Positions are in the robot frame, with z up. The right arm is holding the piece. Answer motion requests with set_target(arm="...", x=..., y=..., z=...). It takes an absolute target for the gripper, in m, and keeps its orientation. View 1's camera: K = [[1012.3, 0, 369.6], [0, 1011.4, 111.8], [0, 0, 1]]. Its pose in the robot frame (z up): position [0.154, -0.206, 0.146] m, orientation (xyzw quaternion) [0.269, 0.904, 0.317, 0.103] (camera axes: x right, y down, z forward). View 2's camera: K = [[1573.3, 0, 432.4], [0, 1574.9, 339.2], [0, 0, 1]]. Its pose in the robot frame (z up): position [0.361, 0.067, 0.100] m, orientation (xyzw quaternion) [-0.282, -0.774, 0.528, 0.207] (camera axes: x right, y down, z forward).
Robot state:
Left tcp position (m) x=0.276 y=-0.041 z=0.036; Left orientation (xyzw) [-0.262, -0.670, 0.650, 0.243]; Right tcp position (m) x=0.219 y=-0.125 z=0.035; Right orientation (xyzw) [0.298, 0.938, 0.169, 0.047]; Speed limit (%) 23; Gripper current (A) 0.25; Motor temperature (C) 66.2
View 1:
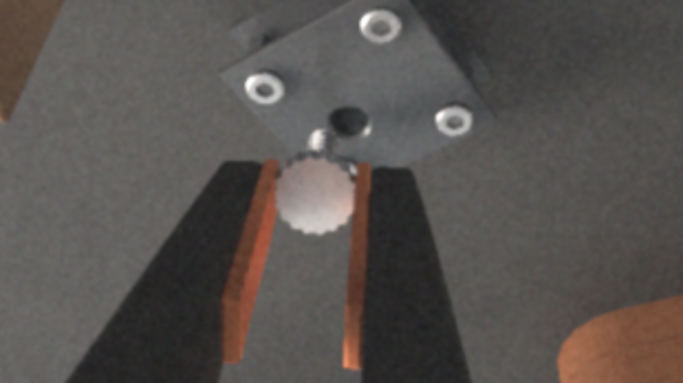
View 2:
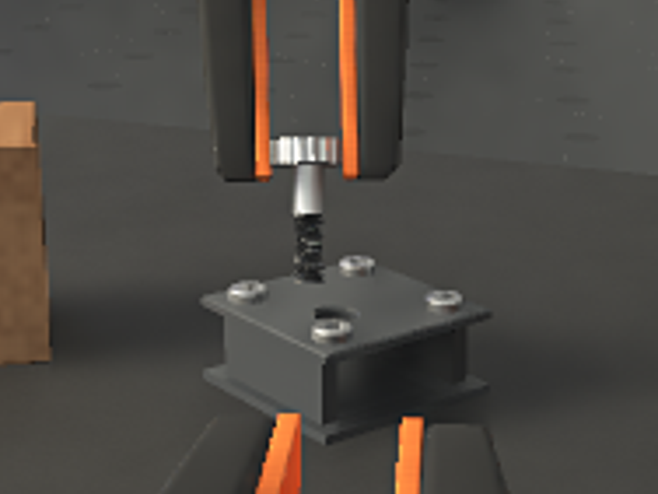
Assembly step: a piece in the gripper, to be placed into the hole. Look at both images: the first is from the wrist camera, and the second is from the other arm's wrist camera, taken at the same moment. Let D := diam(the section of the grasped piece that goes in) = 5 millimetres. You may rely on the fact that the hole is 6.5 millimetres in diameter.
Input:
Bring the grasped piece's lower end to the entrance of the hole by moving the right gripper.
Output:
set_target(arm="right", x=0.216, y=-0.123, z=0.030)
